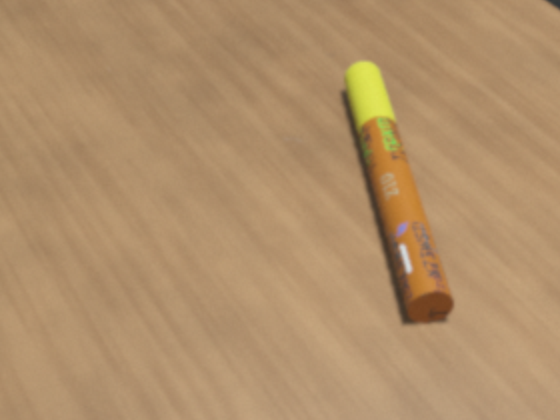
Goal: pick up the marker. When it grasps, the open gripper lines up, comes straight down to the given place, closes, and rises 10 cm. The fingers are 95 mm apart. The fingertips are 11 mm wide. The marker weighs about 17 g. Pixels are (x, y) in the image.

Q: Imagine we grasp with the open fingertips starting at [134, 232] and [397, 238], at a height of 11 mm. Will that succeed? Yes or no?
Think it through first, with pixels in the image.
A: Way in: a finger hits the marker at [410, 217].
Answer: No
